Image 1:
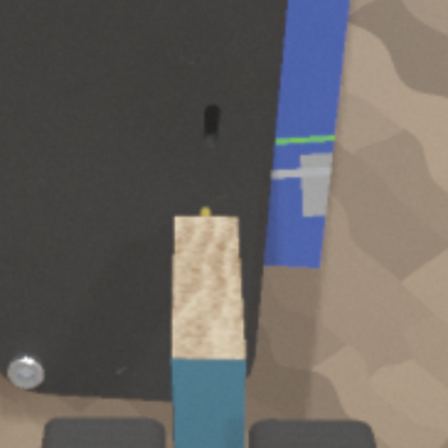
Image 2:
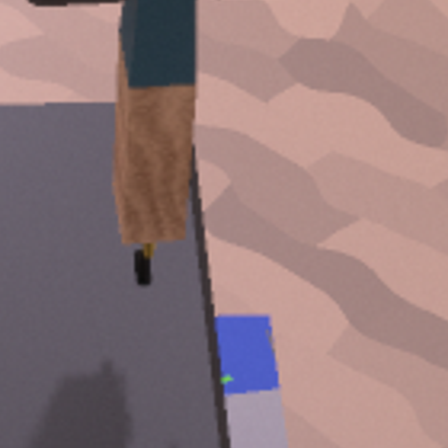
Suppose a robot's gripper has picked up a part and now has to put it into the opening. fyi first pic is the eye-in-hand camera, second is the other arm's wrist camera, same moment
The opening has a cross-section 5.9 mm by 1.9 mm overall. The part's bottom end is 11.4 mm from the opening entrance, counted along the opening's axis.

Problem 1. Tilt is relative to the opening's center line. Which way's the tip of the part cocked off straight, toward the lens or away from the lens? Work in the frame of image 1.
Toward
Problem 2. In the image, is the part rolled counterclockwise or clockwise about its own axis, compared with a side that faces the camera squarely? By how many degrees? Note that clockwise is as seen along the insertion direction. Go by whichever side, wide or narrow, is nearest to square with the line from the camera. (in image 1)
1° clockwise
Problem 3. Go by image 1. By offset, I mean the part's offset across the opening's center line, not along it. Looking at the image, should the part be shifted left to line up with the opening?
No
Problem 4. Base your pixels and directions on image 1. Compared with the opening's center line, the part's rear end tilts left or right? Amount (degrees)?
1° left
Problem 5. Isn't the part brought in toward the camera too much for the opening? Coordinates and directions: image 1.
No
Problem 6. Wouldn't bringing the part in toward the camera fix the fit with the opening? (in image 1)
Yes
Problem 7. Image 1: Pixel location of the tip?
(205, 226)
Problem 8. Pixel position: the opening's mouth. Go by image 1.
(211, 126)
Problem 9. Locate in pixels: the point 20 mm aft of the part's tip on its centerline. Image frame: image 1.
(207, 342)
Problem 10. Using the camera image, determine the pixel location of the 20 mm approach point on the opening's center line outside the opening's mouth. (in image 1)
(218, 215)
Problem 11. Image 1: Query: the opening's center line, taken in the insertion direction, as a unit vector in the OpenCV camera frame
[0.05, -0.36, 0.93]
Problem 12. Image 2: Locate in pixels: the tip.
(146, 241)
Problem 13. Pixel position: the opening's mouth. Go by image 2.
(142, 267)
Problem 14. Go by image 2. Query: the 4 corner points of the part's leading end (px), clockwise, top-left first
(138, 224), (148, 224), (154, 258), (144, 259)
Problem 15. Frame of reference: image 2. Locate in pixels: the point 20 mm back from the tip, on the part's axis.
(154, 110)
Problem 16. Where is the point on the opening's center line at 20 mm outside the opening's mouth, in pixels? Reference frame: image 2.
(152, 141)
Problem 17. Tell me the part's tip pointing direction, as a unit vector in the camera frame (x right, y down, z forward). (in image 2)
[0.00, 0.60, 0.80]
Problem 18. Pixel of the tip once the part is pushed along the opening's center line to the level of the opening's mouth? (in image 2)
(140, 311)
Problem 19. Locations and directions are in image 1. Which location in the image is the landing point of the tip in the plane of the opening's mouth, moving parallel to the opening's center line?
(202, 175)
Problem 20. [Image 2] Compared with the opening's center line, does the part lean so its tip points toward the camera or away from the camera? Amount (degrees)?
2° away
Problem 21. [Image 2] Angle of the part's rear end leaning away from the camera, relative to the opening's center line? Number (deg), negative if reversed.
-2
